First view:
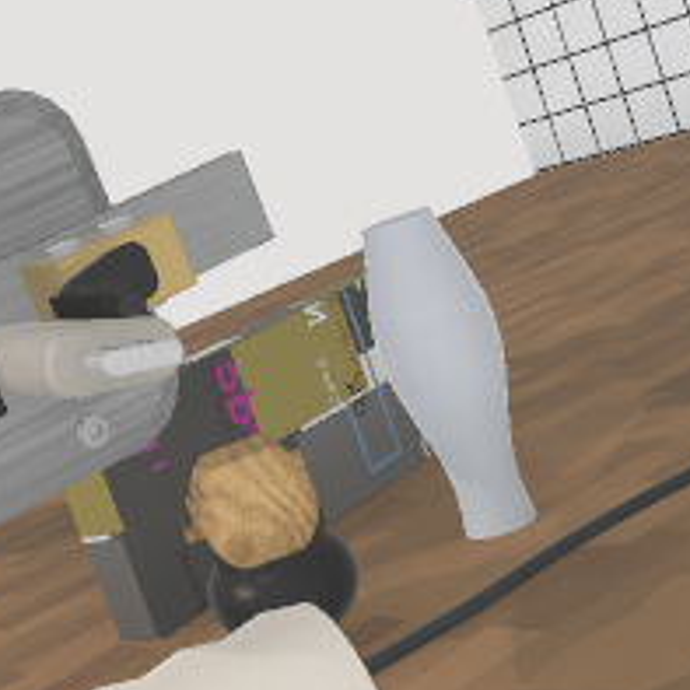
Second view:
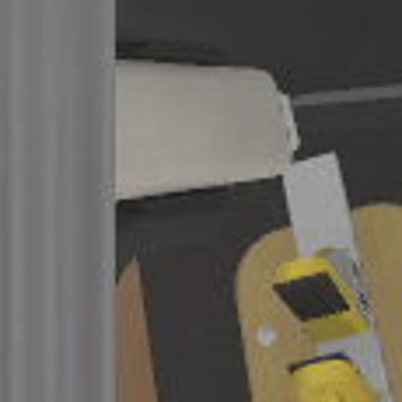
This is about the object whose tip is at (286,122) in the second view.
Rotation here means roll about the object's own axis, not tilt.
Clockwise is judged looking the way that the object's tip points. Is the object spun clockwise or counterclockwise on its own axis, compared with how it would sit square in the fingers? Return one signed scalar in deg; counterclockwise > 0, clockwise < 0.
14.7

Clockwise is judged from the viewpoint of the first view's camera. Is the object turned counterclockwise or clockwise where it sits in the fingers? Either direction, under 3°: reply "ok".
clockwise

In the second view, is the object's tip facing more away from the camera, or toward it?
away

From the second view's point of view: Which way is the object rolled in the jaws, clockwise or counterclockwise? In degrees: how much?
counterclockwise, 14.7°

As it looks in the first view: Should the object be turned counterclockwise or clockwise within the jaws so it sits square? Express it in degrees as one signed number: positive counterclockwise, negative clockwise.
14.7
